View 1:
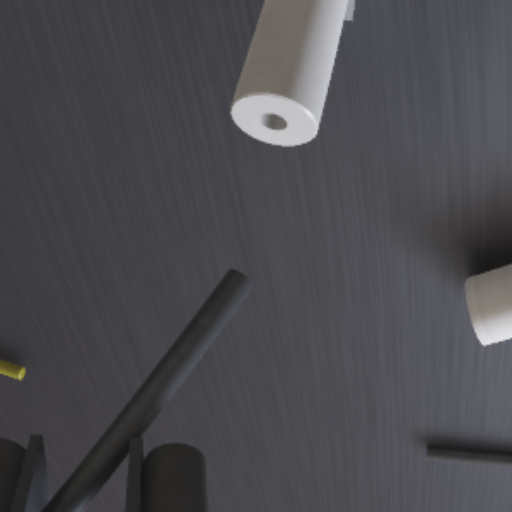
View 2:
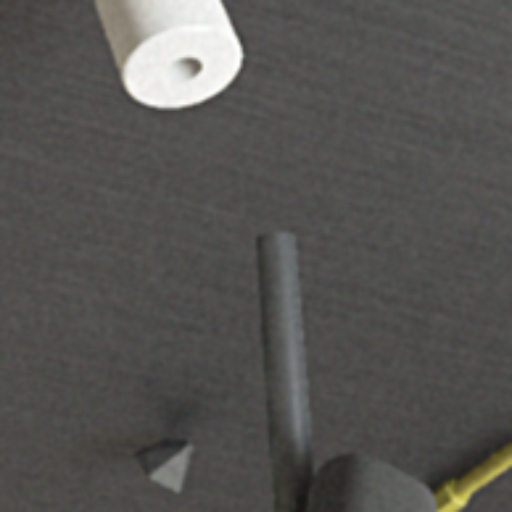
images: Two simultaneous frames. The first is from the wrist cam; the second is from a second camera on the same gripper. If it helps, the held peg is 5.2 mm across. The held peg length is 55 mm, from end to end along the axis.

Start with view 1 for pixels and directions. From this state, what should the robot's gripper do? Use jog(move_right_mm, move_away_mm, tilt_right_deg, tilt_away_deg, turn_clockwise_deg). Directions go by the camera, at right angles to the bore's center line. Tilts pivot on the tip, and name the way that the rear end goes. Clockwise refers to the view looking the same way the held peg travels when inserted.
jog(-2.3, -2.0, 18, 5, 0)
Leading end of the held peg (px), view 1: (240, 278)
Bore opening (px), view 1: (273, 121)
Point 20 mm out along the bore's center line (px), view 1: (246, 212)
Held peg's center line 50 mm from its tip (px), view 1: (63, 509)
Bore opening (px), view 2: (184, 69)
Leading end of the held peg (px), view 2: (275, 238)
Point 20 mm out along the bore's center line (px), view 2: (226, 176)
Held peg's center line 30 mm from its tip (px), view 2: (292, 470)
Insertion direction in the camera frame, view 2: [-0.41, -0.80, 0.44]
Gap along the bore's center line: 31.9 mm
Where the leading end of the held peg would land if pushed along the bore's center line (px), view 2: (203, 63)
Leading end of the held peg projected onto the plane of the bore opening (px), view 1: (282, 130)
